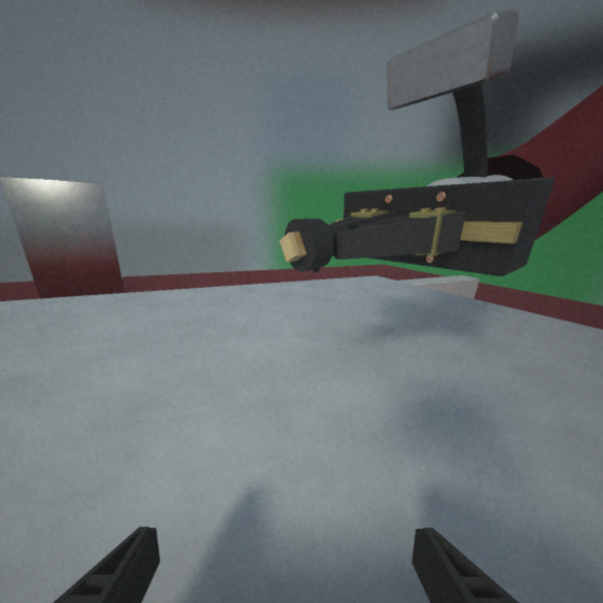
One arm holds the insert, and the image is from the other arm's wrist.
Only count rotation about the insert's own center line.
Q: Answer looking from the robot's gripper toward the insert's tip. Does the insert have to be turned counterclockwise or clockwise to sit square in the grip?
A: Counterclockwise
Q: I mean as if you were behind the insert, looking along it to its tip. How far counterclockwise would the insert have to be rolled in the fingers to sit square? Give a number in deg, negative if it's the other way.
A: 28
